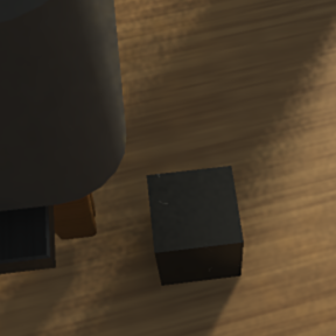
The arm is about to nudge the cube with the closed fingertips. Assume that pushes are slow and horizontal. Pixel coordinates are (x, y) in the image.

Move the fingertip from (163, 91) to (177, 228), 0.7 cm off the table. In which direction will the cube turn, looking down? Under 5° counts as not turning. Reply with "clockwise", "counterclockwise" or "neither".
counterclockwise
